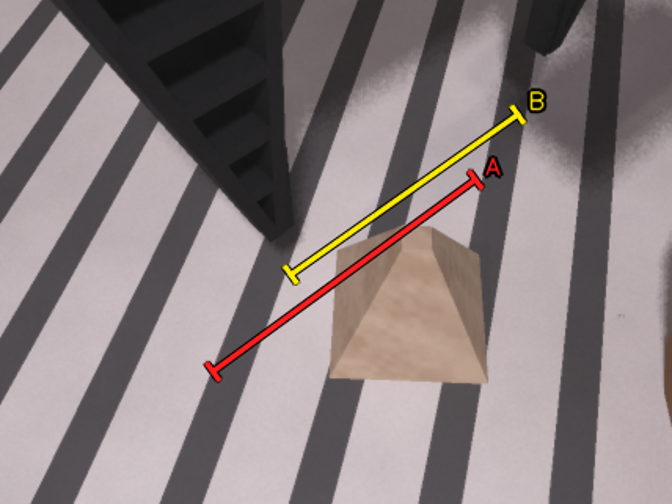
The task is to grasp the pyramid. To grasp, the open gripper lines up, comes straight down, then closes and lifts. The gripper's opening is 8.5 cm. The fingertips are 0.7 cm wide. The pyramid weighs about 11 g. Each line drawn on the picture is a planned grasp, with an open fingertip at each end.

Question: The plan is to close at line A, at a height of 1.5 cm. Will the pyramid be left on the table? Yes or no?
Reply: Yes
